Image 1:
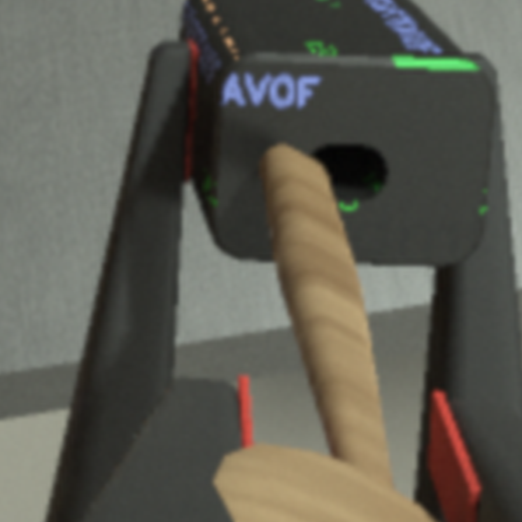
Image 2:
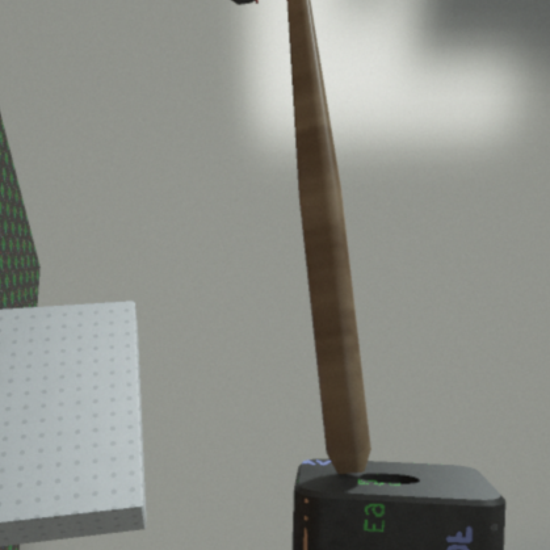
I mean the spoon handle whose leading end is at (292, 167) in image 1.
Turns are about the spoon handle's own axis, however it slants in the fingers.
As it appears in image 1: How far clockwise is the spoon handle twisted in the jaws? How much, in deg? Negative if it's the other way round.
26.1
